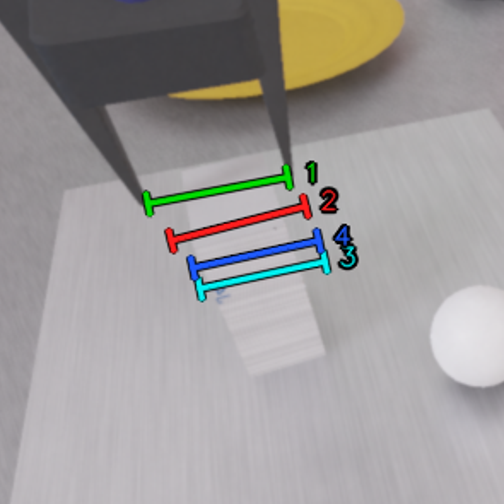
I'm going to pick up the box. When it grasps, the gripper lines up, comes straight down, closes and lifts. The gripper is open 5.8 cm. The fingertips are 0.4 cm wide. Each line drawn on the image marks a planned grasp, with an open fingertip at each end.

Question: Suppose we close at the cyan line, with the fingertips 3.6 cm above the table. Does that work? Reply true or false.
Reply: true
